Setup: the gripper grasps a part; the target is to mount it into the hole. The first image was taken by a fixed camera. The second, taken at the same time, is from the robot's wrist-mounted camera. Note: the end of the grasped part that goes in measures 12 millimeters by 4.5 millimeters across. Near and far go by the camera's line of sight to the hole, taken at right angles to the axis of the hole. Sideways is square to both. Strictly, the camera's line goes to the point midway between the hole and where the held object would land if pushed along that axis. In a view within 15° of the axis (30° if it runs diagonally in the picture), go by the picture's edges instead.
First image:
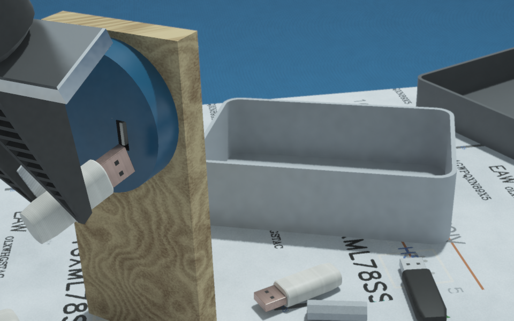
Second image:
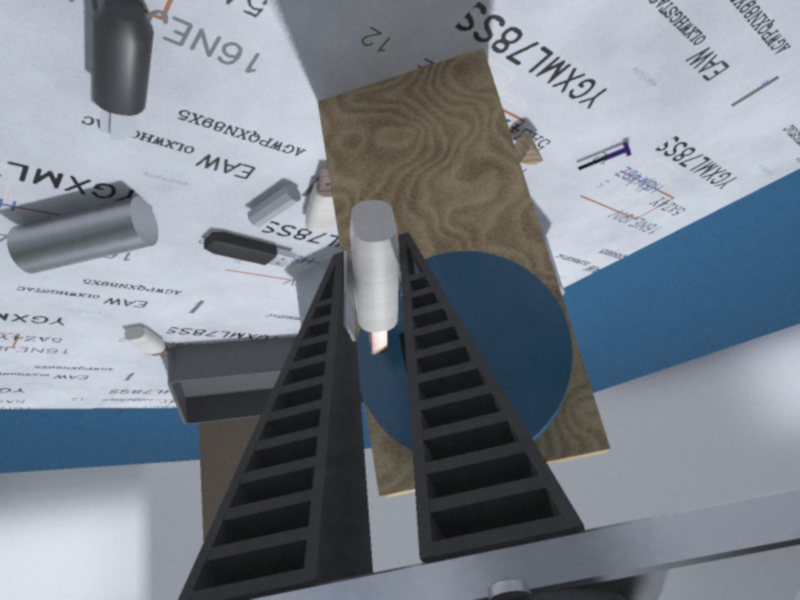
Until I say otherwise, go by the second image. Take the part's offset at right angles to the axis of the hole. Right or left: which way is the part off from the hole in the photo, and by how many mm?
Left, 8.1 mm
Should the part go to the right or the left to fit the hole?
It should go to the right.
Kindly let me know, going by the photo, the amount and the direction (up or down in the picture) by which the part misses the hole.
Up, 3.0 mm
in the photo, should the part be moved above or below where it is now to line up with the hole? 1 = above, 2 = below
2
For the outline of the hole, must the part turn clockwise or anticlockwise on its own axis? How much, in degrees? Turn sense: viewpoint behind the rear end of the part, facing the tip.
Clockwise, 1.0°
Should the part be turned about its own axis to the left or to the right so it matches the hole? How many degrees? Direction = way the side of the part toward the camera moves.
Left, 1.0°
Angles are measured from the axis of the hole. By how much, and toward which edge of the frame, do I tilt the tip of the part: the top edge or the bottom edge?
19.1° toward the top edge
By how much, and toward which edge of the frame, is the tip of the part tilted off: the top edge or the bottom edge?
19.1° toward the bottom edge
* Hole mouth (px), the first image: (122, 135)
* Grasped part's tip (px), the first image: (127, 157)
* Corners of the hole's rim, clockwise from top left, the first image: (115, 119), (126, 121), (129, 151), (119, 148)
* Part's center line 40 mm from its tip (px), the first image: (40, 221)
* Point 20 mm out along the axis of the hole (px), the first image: (88, 156)
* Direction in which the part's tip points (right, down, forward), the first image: [0.69, -0.57, 0.45]
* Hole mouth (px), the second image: (410, 351)
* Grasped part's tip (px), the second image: (376, 336)
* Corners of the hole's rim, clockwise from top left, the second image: (398, 333), (414, 329), (423, 370), (406, 374)
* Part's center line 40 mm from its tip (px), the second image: (373, 234)
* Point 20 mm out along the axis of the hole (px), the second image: (394, 332)
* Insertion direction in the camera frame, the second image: [0.23, 0.33, 0.91]
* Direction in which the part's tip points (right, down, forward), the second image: [-0.02, 0.63, 0.78]
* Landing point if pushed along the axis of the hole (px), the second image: (383, 343)
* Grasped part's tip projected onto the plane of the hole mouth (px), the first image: (139, 149)
